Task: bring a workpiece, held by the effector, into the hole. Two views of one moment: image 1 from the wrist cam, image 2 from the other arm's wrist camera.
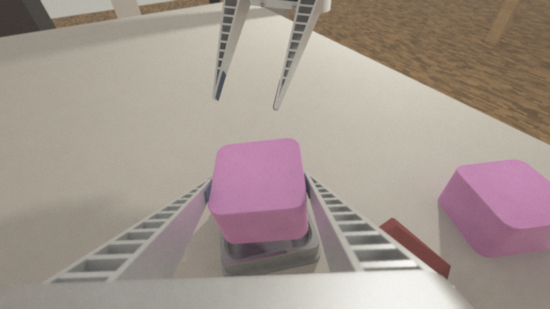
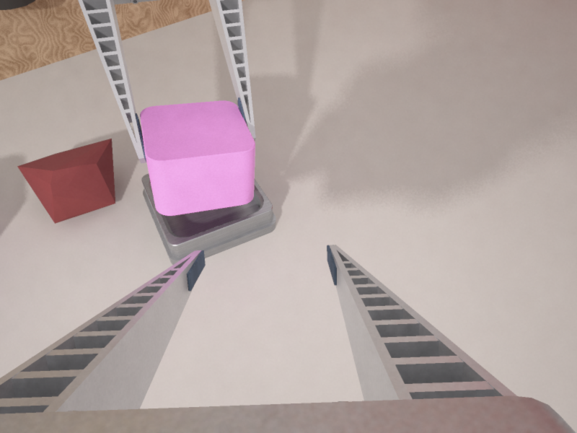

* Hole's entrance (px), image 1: (264, 215)
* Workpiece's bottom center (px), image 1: (265, 204)
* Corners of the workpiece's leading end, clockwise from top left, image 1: (230, 177), (300, 170), (309, 238), (222, 245)
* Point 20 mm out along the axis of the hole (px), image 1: (262, 198)
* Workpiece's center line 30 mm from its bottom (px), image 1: (258, 178)
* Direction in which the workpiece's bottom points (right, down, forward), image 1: [0.12, 0.68, 0.73]
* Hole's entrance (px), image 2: (205, 191)
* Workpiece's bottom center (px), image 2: (200, 180)
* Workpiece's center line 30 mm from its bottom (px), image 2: (196, 138)
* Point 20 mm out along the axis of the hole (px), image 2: (201, 168)
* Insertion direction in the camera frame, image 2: [-0.02, 0.66, 0.75]
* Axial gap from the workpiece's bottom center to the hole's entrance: 11.3 mm
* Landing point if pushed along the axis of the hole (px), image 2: (202, 193)
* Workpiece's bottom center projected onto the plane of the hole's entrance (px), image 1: (266, 213)

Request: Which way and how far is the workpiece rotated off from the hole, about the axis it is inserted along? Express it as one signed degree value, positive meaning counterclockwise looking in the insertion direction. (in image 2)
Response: -10.1°

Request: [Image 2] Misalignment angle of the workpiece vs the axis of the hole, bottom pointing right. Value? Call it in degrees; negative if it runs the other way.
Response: -4.4

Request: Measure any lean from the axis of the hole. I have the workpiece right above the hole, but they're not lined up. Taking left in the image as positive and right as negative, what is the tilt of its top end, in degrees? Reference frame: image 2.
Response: -4.4°

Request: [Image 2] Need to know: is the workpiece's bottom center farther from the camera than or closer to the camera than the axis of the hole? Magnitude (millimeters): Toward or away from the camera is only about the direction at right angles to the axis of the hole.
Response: Closer, 1.2 mm

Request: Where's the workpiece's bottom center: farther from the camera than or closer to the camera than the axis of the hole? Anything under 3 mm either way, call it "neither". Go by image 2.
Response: neither

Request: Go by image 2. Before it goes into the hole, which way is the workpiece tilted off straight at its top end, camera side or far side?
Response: Far side

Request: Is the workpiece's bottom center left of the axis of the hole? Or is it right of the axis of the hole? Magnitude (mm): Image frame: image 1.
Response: Right, 1.9 mm
